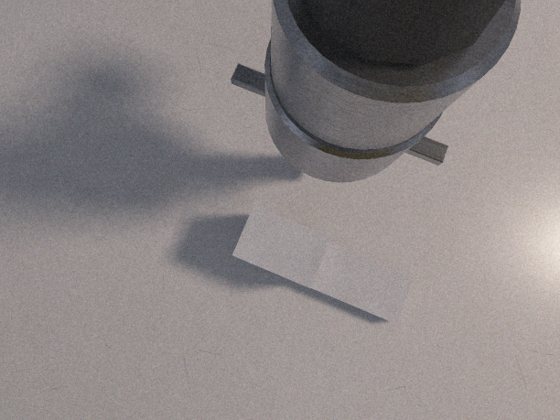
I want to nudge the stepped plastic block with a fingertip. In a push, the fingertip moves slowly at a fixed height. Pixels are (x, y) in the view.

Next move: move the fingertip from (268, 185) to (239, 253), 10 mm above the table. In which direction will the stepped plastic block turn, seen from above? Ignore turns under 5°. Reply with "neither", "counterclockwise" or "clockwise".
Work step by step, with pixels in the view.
In the view, it goes mostly down.
The center of mass is at (303, 257).
The push's line passes left of the center of mass.
Pushing down, left of the center of mass, turns it counterclockwise.
Answer: counterclockwise
